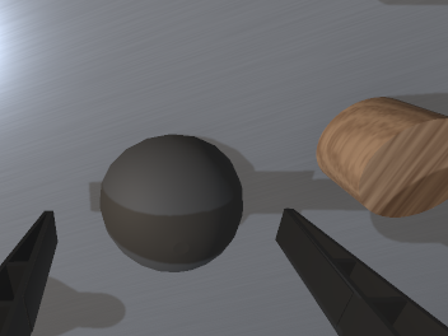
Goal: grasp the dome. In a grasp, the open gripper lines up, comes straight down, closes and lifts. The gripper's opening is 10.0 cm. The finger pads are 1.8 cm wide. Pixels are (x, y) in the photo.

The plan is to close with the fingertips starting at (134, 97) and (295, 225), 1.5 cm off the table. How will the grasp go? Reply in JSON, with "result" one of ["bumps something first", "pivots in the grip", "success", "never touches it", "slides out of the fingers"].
{"result": "slides out of the fingers"}
